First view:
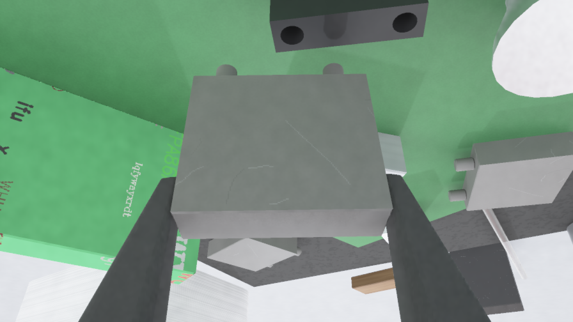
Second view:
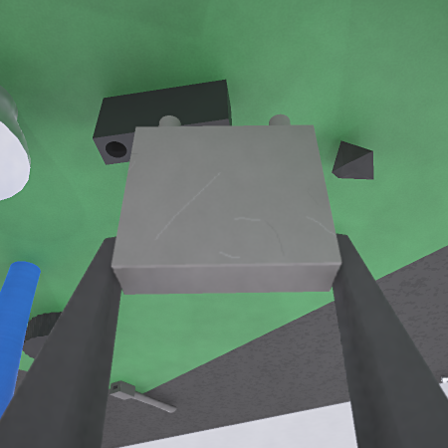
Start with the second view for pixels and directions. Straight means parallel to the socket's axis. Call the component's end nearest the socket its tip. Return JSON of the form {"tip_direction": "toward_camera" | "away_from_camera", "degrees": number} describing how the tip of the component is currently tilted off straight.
{"tip_direction": "toward_camera", "degrees": 3.2}
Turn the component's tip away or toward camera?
away
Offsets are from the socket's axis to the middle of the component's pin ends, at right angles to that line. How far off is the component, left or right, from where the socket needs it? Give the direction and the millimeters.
19.0 mm right
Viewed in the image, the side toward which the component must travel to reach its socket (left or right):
Left
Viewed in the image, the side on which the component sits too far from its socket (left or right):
Right
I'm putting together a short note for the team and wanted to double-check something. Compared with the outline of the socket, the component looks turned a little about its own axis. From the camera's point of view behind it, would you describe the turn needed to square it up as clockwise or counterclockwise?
Counterclockwise
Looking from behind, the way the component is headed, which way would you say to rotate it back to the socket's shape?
Counterclockwise.
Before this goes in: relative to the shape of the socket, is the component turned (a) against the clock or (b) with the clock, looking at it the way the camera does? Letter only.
b
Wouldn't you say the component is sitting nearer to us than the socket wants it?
Yes
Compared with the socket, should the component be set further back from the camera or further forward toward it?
Further back
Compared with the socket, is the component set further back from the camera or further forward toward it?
Further forward
